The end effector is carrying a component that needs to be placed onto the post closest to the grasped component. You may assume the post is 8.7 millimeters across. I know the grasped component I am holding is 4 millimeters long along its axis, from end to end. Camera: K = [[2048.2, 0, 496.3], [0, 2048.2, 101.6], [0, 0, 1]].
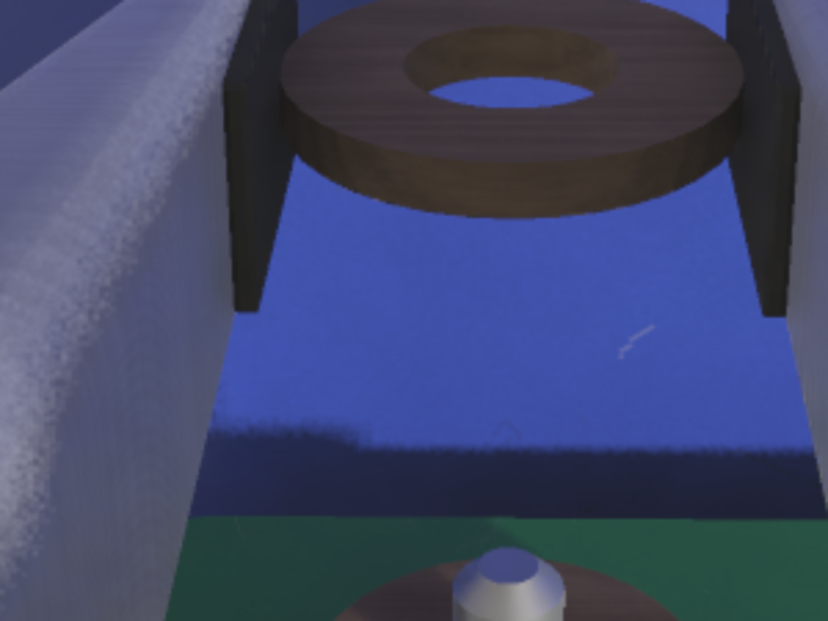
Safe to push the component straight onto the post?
Yes. It's lined up and straight, so push it straight on.
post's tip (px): (508, 565)
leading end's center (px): (511, 118)
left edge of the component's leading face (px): (283, 117)
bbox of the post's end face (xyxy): [478, 547, 538, 584]

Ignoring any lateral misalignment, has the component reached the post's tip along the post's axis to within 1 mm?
no
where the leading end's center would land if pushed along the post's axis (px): (508, 560)
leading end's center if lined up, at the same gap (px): (511, 122)
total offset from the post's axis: 0.7 mm
